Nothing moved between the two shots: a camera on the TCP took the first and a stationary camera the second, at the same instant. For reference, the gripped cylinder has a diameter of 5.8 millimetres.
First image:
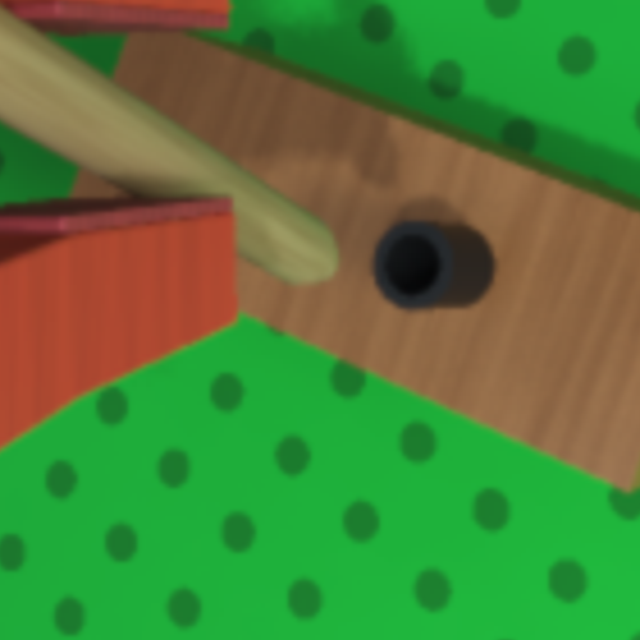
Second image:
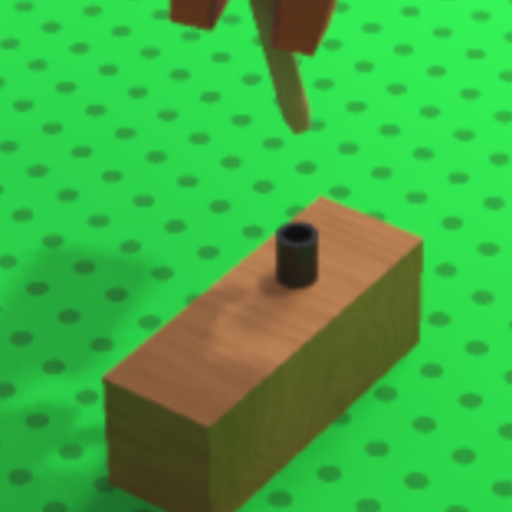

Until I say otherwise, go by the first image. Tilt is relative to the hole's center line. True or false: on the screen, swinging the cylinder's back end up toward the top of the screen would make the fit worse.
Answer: True
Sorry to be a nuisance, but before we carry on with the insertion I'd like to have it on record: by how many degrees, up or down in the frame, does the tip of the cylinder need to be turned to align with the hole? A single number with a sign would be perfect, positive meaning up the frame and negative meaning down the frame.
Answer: +14.9°
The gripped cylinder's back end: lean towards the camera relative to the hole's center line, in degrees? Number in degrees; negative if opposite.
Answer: 0.8
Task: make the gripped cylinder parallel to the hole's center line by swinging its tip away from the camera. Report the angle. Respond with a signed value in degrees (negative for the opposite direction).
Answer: -0.8
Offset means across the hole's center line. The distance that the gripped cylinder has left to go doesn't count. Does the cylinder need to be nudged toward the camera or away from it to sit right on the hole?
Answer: Away from it
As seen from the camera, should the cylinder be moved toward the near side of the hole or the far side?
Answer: far
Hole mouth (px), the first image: [412, 264]
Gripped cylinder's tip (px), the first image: [320, 261]
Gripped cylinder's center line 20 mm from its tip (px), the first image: [199, 186]
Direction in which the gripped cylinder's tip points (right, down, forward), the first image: [0.29, 0.36, 0.88]
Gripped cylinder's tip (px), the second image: [300, 129]
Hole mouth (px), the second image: [297, 233]
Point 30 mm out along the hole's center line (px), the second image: [297, 112]
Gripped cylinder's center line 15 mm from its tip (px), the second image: [282, 65]
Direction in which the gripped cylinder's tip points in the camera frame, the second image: [0.26, 0.81, 0.53]
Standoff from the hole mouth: 24.1 mm
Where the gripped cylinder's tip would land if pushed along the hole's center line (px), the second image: [300, 226]
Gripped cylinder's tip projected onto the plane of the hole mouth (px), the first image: [437, 265]
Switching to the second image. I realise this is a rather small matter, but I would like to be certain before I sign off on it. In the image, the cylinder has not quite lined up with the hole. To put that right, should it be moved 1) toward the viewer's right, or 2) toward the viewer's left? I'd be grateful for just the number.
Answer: 2
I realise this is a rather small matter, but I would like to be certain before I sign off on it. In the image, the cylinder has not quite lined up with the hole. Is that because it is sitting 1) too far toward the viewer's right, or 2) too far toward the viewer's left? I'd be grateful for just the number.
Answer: 1
